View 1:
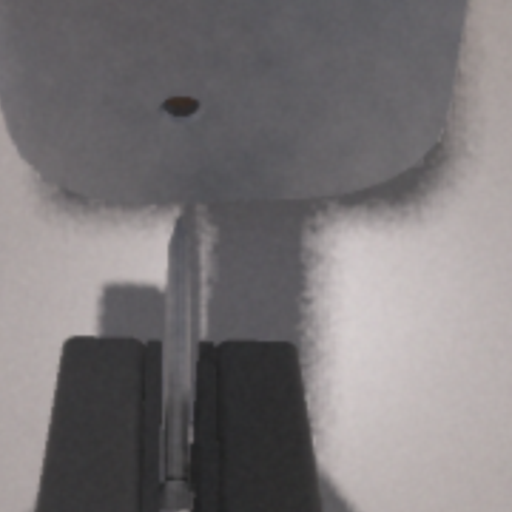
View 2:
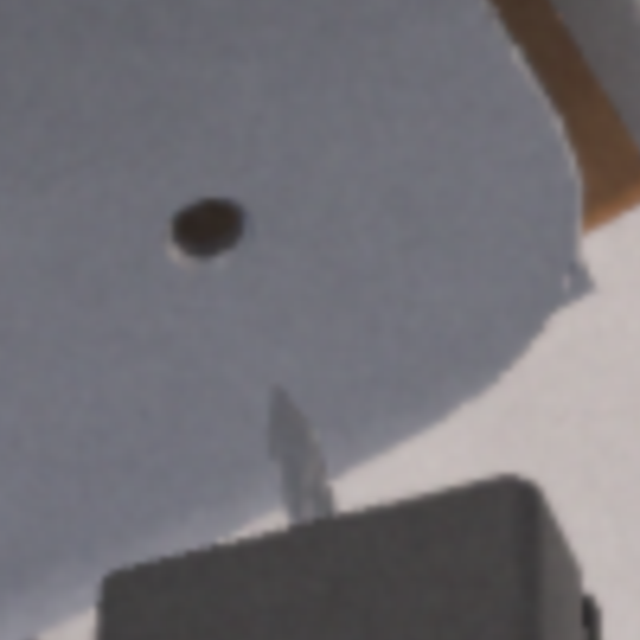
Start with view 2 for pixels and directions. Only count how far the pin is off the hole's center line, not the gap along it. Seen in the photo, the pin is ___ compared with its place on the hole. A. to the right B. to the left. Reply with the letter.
A
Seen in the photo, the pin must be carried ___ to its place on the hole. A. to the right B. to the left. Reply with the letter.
B
